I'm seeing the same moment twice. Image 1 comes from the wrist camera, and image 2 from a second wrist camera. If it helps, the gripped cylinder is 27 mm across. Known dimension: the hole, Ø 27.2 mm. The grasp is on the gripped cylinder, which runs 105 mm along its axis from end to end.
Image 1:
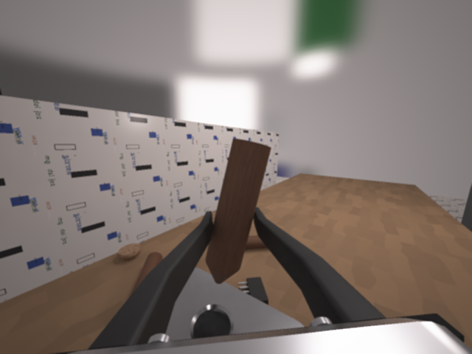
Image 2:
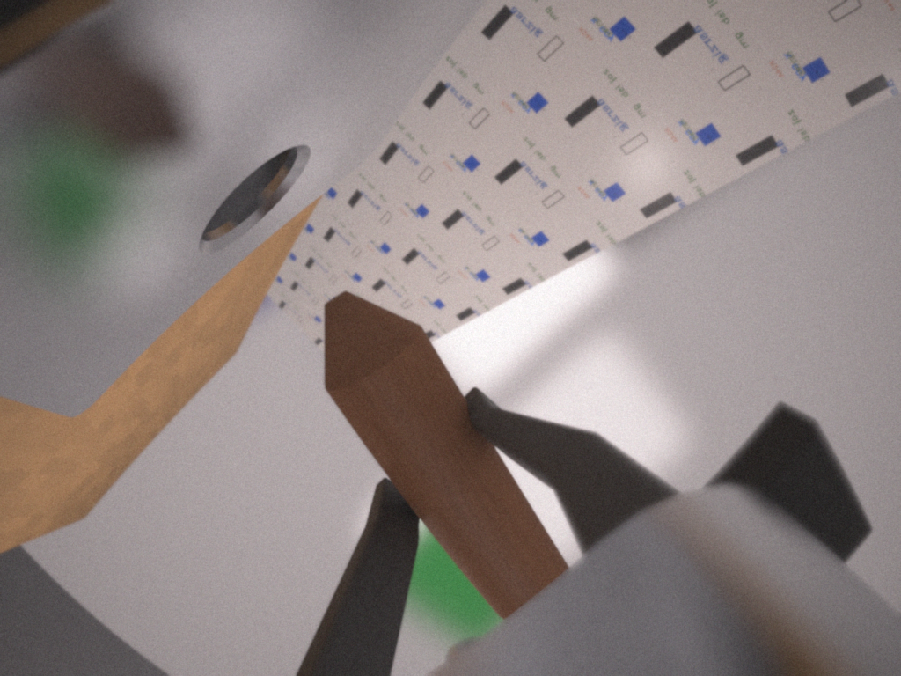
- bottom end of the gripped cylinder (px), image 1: (218, 281)
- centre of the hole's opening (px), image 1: (212, 324)
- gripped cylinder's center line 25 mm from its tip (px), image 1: (225, 250)
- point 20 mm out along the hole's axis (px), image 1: (211, 300)
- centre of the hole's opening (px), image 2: (255, 200)
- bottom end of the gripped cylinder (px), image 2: (335, 297)
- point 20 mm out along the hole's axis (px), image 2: (320, 267)
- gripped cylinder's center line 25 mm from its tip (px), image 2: (391, 386)
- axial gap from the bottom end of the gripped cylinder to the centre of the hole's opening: 0.0263 m
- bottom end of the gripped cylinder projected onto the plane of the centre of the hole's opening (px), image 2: (257, 216)
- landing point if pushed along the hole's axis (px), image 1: (219, 310)

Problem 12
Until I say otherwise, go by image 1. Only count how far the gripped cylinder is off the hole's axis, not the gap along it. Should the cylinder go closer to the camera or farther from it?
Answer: Closer

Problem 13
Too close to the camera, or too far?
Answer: Too far.

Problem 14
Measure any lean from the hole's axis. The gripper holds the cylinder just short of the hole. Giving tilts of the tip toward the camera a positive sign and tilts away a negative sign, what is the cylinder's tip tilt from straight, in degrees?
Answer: +2.2°

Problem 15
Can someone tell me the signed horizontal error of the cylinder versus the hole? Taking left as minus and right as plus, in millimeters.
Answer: +5.4 mm

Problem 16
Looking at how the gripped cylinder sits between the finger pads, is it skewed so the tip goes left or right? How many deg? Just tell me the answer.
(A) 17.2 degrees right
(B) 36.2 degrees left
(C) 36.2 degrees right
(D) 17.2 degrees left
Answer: D

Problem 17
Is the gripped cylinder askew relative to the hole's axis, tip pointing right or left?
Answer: left
